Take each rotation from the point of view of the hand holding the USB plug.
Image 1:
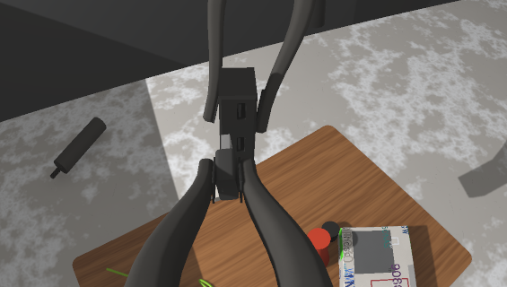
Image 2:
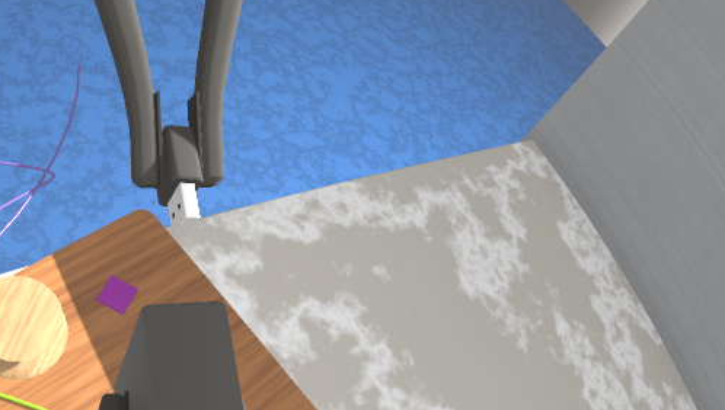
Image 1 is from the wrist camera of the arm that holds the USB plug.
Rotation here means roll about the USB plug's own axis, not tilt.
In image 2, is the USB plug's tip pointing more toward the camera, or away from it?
toward

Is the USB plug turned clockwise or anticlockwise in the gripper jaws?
anticlockwise
